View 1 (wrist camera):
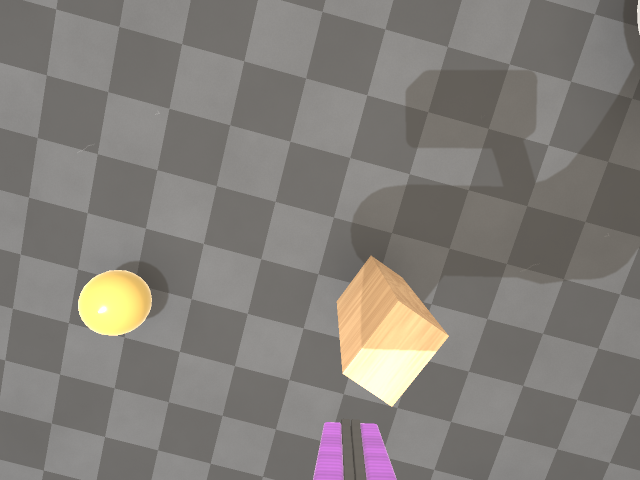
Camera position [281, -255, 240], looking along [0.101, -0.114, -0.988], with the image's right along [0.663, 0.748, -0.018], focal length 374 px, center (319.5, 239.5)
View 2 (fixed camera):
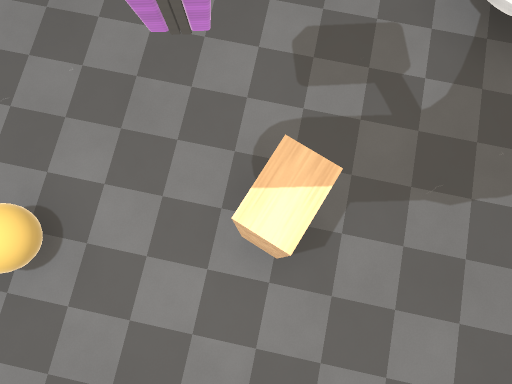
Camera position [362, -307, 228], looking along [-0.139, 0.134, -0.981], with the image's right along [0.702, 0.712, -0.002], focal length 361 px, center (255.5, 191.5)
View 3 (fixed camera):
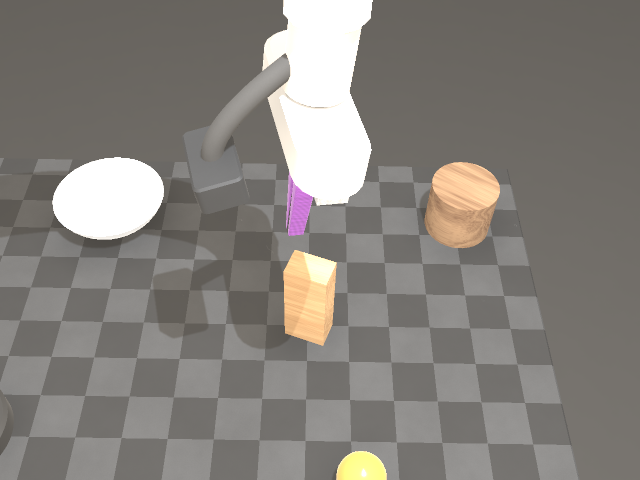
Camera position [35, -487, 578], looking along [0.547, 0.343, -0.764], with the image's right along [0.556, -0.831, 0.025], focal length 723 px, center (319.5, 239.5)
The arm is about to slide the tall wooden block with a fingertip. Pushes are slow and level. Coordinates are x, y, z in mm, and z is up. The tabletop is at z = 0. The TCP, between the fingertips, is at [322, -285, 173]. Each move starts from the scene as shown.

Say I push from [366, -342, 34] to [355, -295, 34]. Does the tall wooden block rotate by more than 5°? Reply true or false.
false

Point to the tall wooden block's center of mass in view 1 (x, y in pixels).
[379, 314]

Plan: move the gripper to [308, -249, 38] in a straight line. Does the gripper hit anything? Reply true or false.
false

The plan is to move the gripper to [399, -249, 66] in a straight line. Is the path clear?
Yes
